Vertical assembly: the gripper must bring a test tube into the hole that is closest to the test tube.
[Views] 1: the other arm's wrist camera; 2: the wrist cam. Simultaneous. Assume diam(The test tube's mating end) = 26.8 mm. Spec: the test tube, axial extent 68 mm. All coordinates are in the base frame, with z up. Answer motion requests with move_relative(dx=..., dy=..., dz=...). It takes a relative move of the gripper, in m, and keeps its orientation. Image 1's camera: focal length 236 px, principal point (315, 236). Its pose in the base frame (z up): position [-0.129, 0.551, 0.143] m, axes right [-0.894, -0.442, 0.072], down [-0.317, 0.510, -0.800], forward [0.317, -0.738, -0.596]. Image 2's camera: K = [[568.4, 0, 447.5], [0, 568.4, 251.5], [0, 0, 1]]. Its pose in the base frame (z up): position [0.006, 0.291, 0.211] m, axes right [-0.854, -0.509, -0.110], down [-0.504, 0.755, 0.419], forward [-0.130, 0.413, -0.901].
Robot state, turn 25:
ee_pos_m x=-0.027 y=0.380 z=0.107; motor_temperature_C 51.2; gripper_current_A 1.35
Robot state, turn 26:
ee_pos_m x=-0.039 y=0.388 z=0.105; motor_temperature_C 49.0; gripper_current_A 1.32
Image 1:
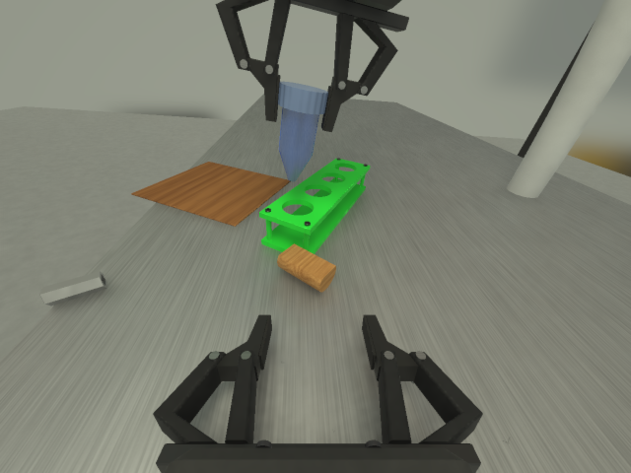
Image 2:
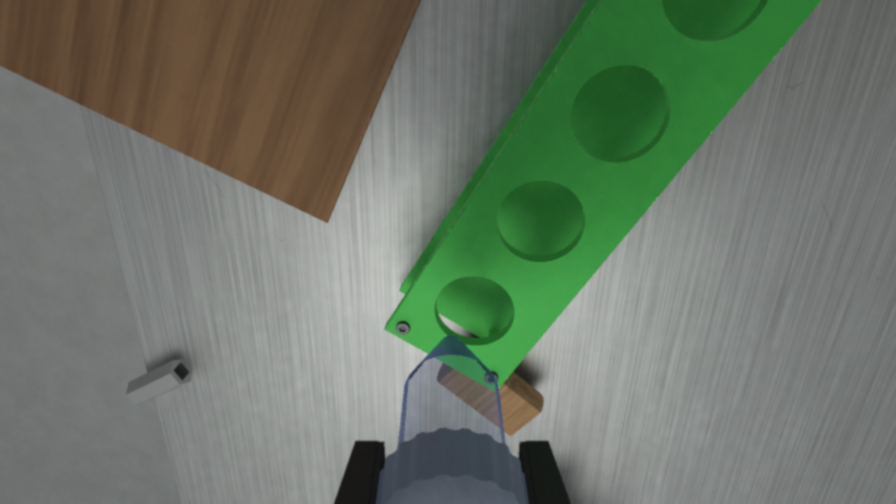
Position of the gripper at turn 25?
x=-0.027 y=0.380 z=0.107
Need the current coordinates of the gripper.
x=-0.039 y=0.388 z=0.105
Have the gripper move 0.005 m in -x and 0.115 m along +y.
move_relative(dx=-0.005, dy=0.115, dz=0.000)
